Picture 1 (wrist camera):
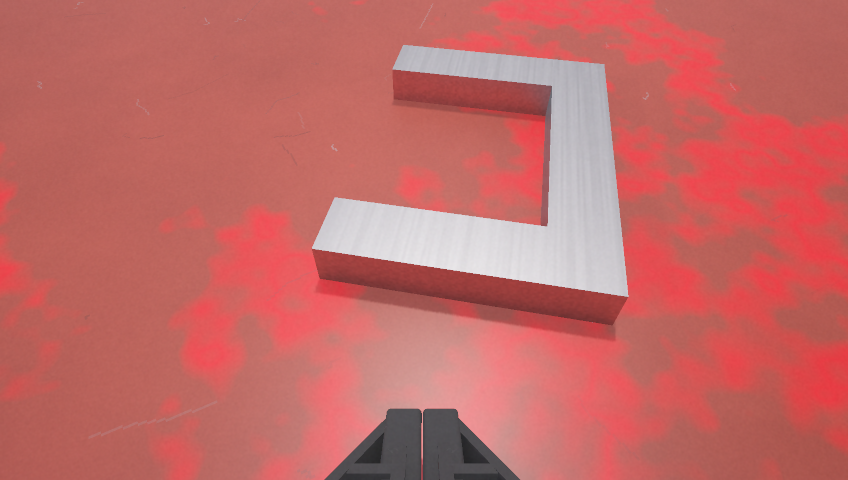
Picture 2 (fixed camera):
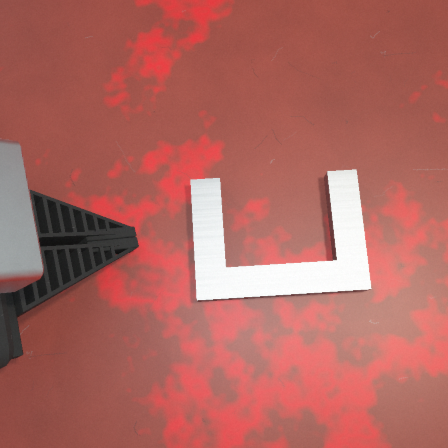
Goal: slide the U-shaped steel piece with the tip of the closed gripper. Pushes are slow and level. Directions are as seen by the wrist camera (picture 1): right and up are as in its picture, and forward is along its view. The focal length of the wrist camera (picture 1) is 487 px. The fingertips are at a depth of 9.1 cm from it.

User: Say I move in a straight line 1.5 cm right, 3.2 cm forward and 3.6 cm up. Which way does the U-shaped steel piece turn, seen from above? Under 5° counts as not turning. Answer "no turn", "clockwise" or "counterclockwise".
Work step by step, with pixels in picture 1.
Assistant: The push goes from (422, 439) to (483, 244).
In picture 1, it goes mostly up.
The center of mass is at (512, 157).
The push's line passes through the center of mass.
Pushing up, through the center of mass, slides it with almost no turn.
Answer: no turn
